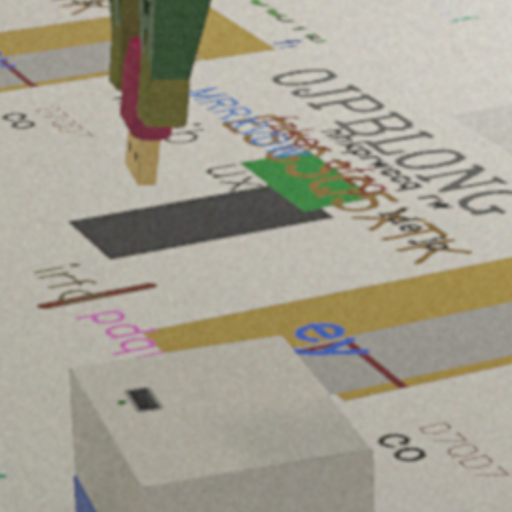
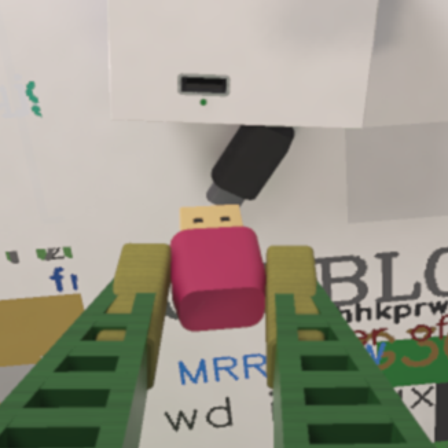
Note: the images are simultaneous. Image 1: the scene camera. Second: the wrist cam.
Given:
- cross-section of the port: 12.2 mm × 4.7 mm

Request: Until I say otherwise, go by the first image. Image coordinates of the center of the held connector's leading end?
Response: (140, 174)

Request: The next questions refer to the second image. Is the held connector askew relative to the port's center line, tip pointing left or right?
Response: left

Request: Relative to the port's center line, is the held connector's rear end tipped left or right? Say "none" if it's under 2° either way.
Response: right

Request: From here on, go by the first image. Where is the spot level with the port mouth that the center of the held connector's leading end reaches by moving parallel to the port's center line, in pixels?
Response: (152, 406)

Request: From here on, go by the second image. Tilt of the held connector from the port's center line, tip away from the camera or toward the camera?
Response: away

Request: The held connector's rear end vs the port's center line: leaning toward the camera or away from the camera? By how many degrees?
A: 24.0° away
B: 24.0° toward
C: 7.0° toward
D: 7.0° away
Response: C

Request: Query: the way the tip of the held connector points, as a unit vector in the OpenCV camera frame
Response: [-0.22, -0.32, 0.92]

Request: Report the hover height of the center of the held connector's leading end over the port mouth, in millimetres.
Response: 58.3 mm

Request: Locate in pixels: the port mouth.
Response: (203, 85)

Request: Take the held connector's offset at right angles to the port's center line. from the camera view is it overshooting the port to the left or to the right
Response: to the right

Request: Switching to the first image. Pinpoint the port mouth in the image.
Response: (143, 399)

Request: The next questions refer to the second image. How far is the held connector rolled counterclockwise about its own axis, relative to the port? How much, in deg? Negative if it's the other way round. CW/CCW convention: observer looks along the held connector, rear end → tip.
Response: 0.1

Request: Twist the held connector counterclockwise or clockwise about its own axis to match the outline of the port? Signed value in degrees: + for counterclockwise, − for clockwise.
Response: -0.1

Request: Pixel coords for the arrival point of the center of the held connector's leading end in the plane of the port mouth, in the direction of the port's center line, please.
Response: (221, 82)

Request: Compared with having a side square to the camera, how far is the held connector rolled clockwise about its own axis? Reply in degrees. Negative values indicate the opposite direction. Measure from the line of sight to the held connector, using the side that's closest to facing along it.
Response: 8.3

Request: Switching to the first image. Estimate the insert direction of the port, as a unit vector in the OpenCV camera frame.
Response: [-0.01, 0.92, 0.39]

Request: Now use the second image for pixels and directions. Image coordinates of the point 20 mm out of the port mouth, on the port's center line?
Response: (198, 122)

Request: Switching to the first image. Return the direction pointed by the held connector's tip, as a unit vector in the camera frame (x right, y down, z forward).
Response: [-0.16, 0.88, 0.45]

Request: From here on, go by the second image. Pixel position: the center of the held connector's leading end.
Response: (209, 214)

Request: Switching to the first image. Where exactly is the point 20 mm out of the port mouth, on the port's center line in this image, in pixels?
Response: (139, 322)
